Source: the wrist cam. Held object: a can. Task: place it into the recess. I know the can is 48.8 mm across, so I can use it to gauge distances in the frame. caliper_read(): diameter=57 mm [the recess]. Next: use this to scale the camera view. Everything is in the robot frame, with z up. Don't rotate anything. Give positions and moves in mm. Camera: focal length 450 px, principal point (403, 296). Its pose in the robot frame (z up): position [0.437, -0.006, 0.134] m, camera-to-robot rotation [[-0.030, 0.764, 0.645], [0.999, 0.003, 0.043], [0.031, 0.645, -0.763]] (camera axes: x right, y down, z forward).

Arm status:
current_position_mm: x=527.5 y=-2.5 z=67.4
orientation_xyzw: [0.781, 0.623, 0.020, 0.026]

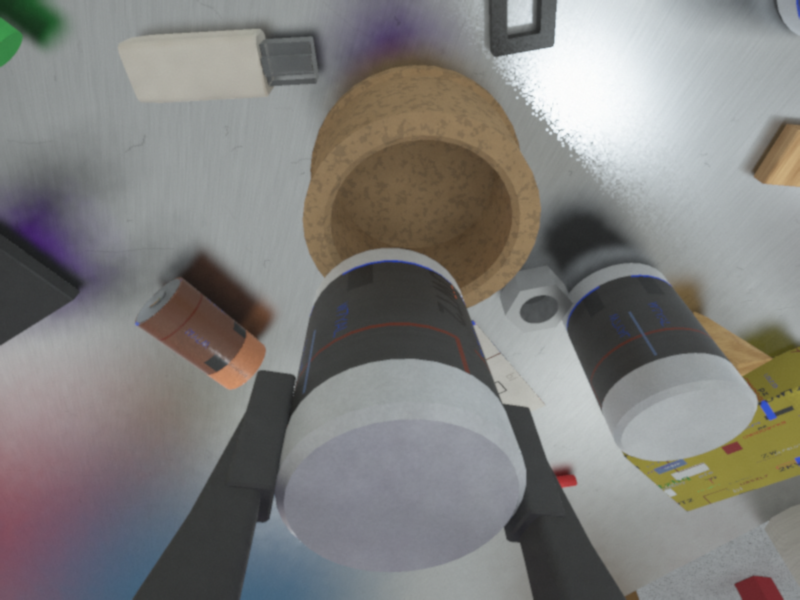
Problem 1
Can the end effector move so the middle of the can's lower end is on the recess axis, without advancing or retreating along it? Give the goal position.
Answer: x=503.8 y=7.8 z=67.4
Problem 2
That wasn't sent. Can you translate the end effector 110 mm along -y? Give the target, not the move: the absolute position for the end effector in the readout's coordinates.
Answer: x=527.5 y=-112.5 z=67.4
